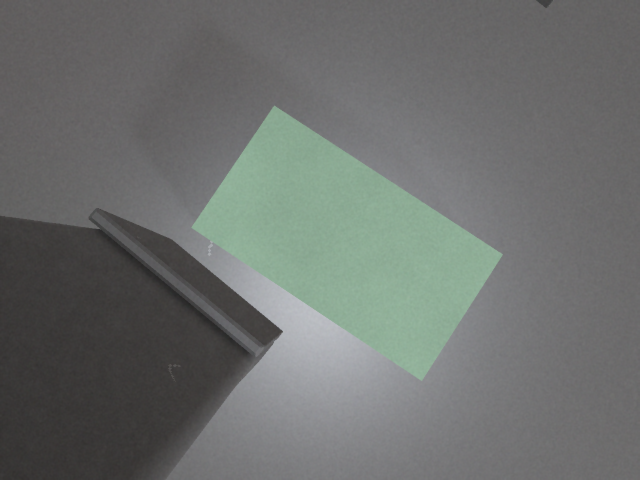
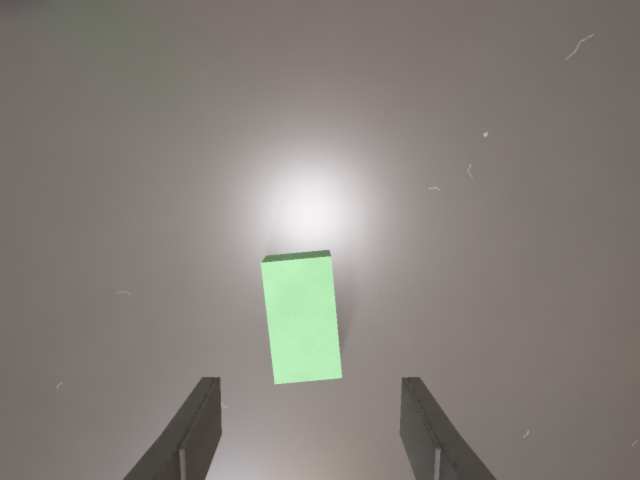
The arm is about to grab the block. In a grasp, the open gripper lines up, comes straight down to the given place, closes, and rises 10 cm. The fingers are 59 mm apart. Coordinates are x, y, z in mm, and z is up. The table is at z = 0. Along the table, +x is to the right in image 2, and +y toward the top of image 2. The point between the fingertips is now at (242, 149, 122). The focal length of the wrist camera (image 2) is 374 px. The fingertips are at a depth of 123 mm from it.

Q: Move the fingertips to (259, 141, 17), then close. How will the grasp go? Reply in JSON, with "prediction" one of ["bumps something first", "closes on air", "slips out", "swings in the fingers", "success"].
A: {"prediction": "bumps something first"}

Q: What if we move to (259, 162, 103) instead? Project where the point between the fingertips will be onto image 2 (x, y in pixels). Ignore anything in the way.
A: (357, 344)

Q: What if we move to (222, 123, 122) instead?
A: (252, 477)
